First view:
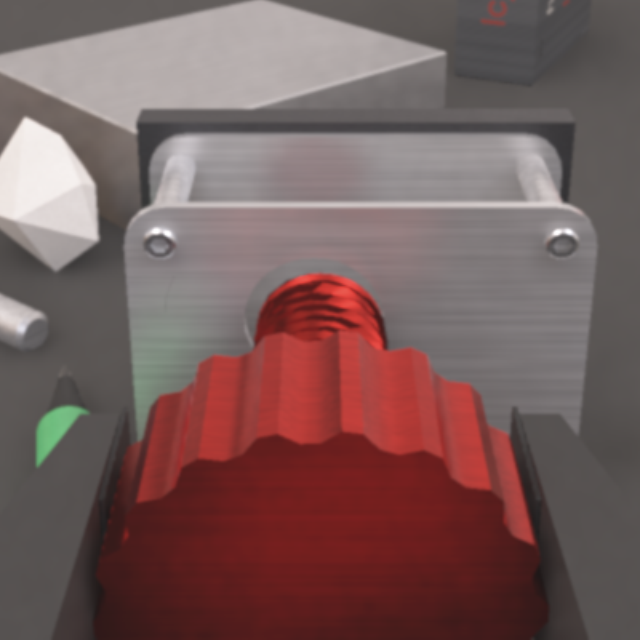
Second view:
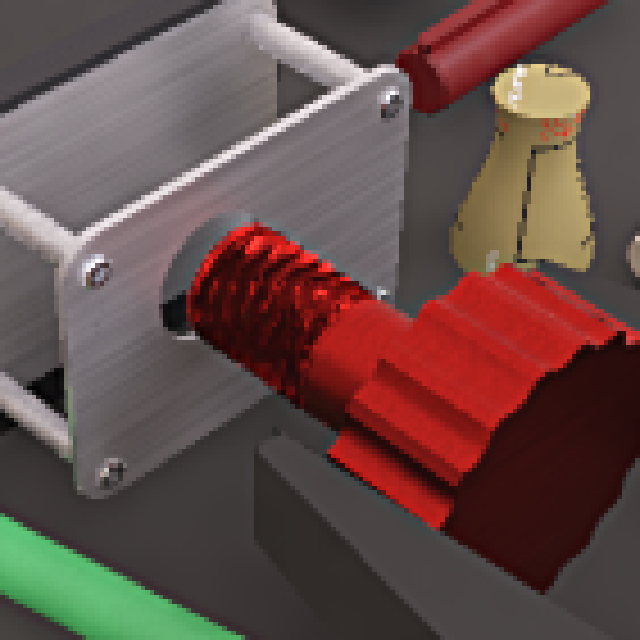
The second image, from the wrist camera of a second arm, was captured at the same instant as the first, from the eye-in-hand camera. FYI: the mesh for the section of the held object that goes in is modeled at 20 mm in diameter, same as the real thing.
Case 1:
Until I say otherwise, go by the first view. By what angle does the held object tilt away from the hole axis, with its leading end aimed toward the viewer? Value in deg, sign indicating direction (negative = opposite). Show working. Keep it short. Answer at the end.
If it were straight, the held object would be seen about 29° from end-on
It's seen about 30° from end-on
Its back end leans 30 - 29 = 1° away from the viewer, so its leading end points toward the viewer
Final answer: 1
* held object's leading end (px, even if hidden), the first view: (320, 327)
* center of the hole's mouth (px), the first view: (313, 320)
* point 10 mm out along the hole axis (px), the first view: (313, 353)
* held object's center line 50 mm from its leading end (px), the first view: (320, 547)
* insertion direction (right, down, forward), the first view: [0.00, -0.40, 0.92]
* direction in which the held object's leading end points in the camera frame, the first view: [0.00, -0.41, 0.91]
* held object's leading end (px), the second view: (231, 280)
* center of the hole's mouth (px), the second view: (212, 276)
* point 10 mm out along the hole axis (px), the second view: (258, 307)
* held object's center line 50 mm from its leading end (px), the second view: (480, 447)
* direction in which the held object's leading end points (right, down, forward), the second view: [-0.69, -0.56, 0.46]
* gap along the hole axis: 3.1 mm
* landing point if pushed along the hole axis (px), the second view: (217, 271)
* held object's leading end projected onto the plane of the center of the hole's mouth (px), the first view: (320, 317)

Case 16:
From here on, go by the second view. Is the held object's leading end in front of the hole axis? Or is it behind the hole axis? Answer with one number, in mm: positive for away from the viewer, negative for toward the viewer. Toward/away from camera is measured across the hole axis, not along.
0.3
